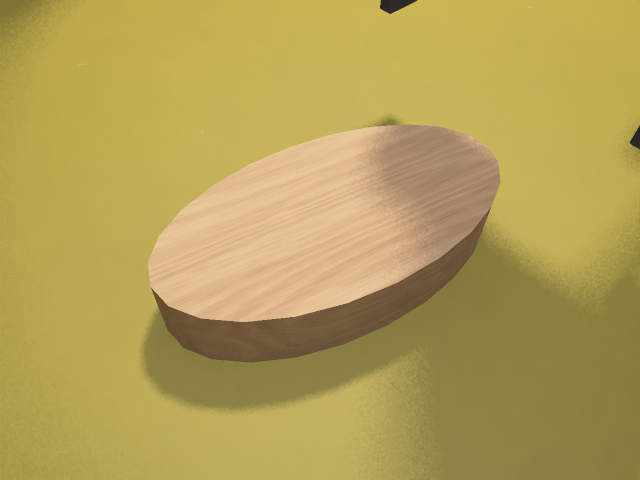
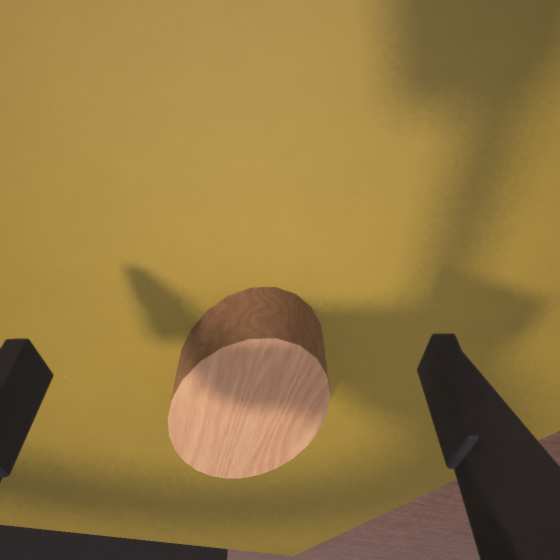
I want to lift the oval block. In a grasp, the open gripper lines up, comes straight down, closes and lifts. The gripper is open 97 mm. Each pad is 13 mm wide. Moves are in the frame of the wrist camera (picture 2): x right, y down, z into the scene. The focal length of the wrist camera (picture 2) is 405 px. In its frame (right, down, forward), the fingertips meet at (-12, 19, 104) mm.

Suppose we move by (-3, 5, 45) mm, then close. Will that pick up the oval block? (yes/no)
yes

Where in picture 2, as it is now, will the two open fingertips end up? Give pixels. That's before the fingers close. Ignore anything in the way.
(106, 347) and (371, 343)

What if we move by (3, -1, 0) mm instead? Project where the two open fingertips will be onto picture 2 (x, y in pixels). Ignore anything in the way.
(55, 352) and (435, 347)

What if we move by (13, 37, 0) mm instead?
(95, 501) and (474, 494)

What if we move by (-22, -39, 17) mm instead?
(1, 213) and (329, 210)

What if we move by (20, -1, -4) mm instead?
(115, 357) and (510, 352)
